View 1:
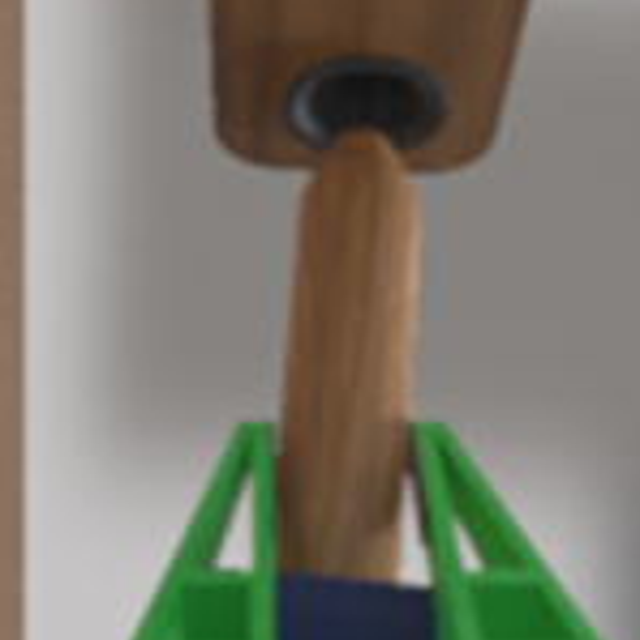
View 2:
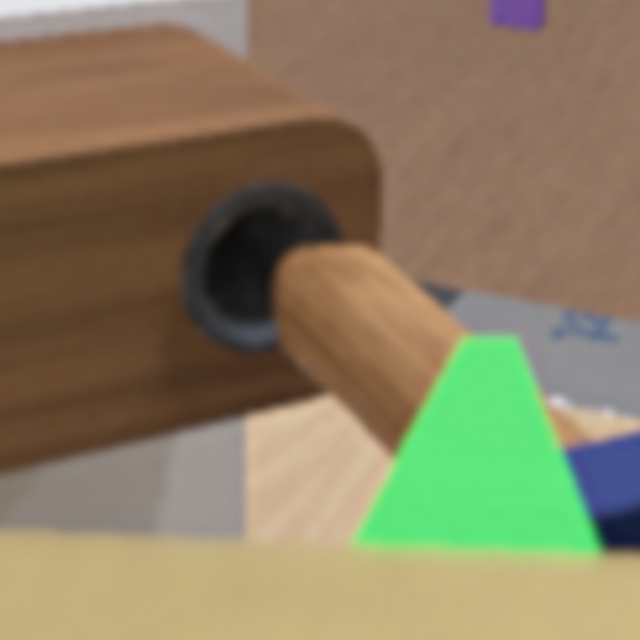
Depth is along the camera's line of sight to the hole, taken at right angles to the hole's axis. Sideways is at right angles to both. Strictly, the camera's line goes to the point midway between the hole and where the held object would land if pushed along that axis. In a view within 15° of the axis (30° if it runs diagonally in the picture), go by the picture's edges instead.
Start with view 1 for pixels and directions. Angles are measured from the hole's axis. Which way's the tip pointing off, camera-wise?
Away from the camera.

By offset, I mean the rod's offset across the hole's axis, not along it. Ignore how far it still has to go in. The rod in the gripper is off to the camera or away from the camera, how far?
Away from the camera, 2.9 mm.

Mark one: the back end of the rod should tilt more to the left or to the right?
right

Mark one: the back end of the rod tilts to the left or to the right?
left
